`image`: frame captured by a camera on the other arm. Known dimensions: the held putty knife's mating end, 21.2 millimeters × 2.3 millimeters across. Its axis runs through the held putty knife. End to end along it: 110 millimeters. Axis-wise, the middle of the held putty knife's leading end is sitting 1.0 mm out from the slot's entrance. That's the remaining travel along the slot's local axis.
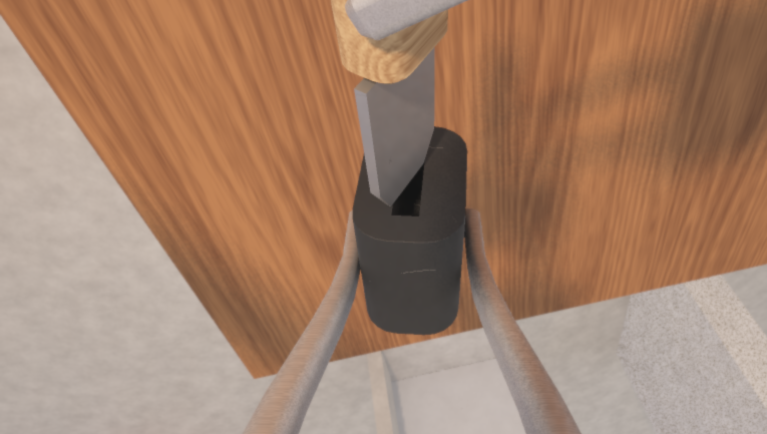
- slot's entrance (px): (410, 174)
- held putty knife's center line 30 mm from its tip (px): (397, 74)
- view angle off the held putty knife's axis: 38.3°
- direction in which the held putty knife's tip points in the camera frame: [0.02, 0.54, 0.84]
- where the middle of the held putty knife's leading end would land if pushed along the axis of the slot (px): (405, 186)
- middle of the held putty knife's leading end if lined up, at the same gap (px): (410, 171)

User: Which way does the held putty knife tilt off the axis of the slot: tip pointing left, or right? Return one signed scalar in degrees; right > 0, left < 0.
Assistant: +0.8

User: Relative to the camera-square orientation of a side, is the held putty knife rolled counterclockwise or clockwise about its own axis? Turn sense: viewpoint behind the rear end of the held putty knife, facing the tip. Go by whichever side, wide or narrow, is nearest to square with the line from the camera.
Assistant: clockwise

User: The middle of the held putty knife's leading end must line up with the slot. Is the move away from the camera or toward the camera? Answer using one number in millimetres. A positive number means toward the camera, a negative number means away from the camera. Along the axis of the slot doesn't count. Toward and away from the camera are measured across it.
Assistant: -3.6

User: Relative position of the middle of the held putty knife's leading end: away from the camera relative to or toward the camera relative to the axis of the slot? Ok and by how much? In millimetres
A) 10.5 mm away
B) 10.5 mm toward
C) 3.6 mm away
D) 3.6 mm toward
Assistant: D

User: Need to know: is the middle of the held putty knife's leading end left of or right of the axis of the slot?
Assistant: left

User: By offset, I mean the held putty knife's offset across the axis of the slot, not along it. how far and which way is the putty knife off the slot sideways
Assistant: 1.1 mm left

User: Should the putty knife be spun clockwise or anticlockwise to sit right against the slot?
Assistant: anticlockwise

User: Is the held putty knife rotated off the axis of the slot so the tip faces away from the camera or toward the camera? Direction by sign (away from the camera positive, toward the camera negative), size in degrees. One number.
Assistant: +7.2

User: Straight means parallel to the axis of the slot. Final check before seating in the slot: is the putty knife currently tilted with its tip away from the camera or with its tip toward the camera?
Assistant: It is tilted with its tip 7.2° away from the camera.
